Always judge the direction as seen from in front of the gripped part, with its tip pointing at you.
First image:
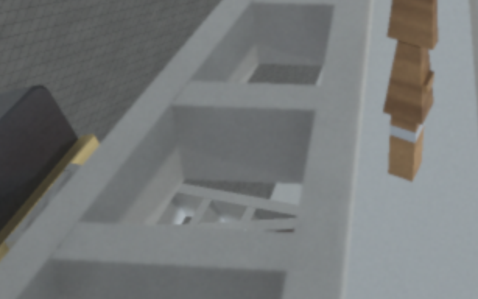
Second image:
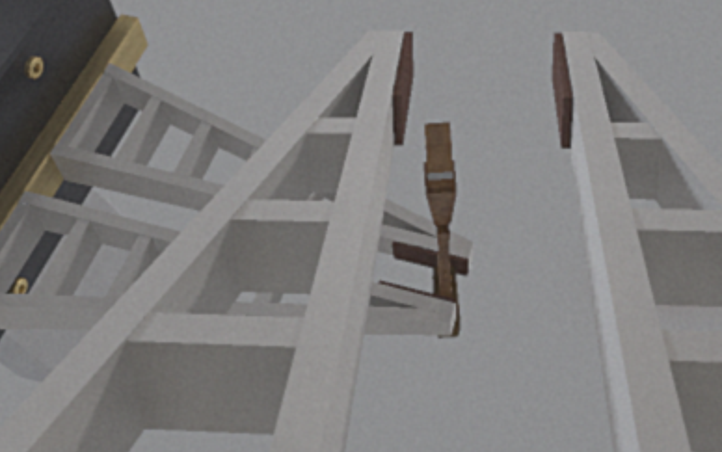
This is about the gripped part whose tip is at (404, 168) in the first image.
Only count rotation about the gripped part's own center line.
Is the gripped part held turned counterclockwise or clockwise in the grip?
counterclockwise
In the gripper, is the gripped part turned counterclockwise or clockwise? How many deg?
counterclockwise, 19°
